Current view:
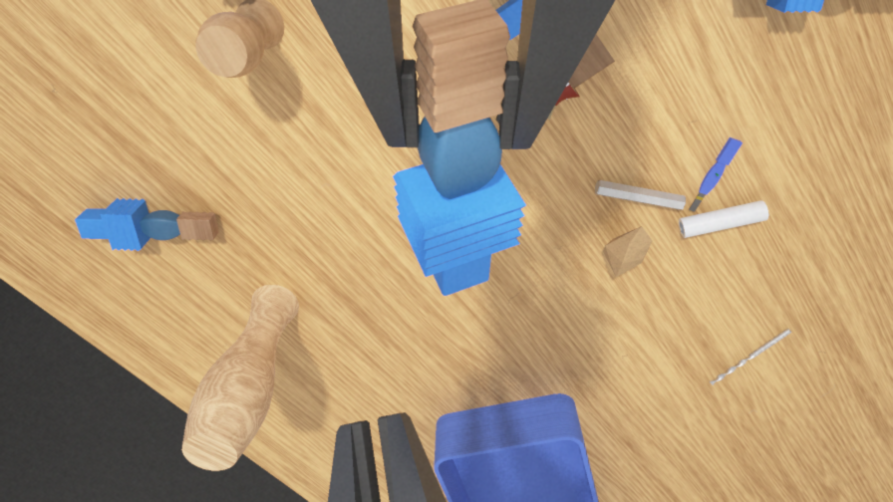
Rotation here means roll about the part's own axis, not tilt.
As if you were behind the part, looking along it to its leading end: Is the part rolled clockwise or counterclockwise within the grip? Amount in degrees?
24° counterclockwise

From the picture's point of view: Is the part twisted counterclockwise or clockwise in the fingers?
Counterclockwise

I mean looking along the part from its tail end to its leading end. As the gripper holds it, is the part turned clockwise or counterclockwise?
Counterclockwise

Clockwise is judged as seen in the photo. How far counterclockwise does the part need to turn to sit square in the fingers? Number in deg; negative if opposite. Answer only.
-24
